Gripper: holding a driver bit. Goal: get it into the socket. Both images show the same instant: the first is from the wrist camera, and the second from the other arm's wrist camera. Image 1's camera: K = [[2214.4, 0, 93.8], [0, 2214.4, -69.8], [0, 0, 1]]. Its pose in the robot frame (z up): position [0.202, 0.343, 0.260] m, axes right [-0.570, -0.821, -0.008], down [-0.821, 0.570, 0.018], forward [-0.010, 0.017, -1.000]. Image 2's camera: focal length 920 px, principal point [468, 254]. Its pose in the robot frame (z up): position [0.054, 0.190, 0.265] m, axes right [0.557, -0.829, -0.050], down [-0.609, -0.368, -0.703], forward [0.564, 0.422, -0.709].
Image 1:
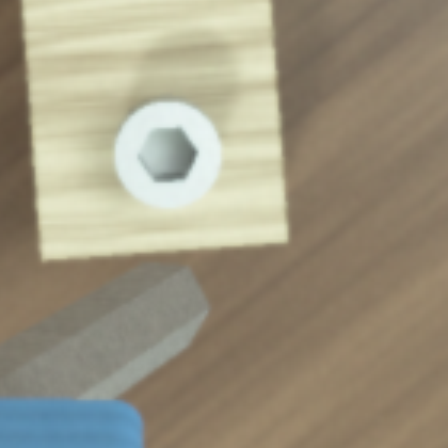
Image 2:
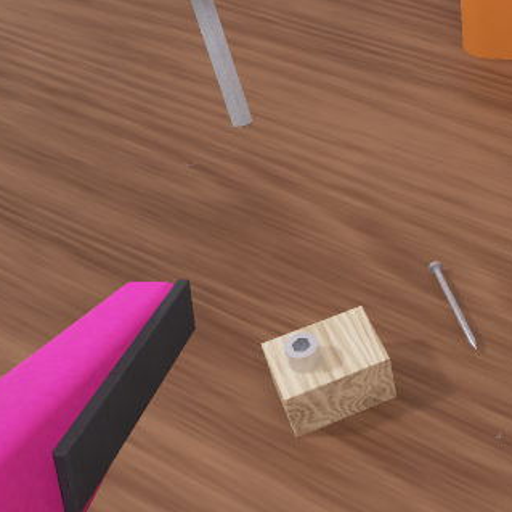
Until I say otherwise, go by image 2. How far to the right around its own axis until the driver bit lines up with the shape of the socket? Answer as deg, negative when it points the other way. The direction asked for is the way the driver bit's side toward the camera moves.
5

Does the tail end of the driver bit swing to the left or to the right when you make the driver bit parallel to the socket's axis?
right

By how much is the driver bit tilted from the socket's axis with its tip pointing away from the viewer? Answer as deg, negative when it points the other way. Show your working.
If it were straight, the driver bit would be seen about 55° from end-on
It's seen about 75° from end-on
Its tail end leans 75 - 55 = 20° away from the viewer, so its tip points toward the viewer
So: -20

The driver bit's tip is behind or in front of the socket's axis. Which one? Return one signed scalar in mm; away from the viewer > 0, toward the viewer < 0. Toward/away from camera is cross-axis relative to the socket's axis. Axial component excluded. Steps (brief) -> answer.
Tip at [243, 124], socket at [301, 345]
Gap along the axis ≈ 88.8 mm
Pushed straight in, it lands at [302, 339]
Its miss has a component of 5.1 px away from the viewer
Scale that way ≈ 2.27 px/mm
Offset = 5.1 / 2.27 = 2.2 mm
So: 2.2
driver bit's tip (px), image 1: [168, 302]
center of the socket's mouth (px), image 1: [167, 154]
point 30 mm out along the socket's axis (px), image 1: [176, 194]
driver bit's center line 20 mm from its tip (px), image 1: [50, 377]
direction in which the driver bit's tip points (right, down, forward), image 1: [0.36, -0.05, 0.93]
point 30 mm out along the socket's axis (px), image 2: [283, 283]
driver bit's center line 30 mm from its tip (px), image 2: [205, 11]
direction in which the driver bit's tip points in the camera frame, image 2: [0.21, 0.87, 0.44]
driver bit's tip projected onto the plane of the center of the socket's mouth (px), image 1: [146, 144]

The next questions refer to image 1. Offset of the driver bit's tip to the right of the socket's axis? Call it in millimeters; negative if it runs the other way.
-2.2

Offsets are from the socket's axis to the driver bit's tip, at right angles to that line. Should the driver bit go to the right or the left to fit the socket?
It should go to the right.
